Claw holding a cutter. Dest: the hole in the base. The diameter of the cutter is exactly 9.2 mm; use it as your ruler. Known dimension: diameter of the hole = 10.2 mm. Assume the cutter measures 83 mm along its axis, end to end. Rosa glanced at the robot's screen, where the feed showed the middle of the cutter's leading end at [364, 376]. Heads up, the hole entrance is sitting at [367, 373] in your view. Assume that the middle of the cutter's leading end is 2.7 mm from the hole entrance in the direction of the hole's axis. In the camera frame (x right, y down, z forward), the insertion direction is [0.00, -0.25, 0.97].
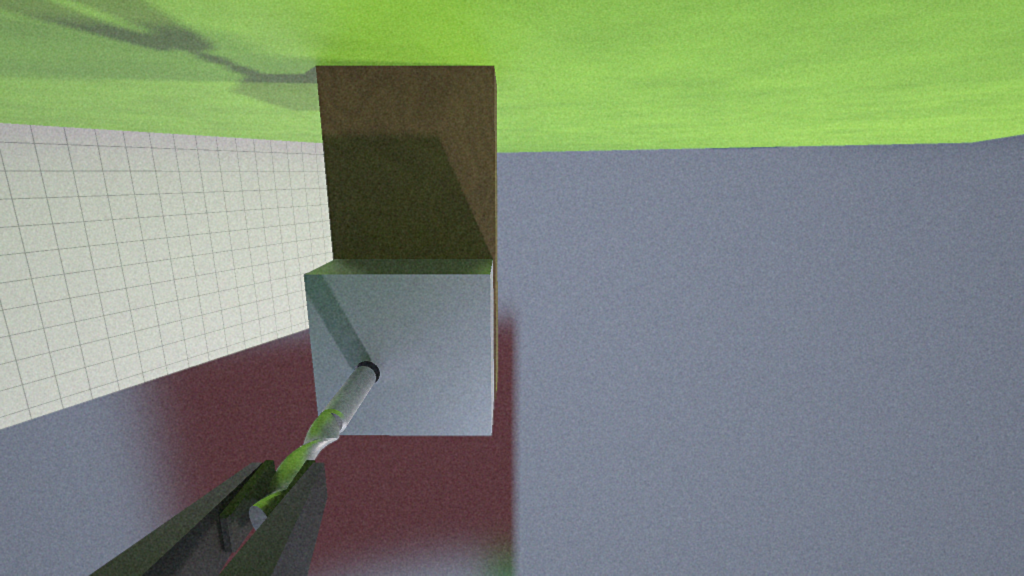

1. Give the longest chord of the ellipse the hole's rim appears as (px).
26 px
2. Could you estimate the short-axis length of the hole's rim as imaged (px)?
23 px
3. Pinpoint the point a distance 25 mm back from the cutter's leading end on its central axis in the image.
[343, 405]
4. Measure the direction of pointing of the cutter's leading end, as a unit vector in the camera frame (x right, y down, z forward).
[0.01, -0.25, 0.97]
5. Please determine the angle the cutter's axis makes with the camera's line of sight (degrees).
28.5°
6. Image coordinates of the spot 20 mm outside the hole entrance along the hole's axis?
[351, 395]
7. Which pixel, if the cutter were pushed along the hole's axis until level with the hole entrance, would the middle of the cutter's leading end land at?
[366, 373]
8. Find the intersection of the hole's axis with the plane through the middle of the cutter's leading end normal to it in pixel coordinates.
[365, 375]
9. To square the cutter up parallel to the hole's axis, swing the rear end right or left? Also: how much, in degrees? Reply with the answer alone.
Right, 0.2°
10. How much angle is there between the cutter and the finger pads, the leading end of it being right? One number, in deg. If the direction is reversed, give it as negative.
0.4
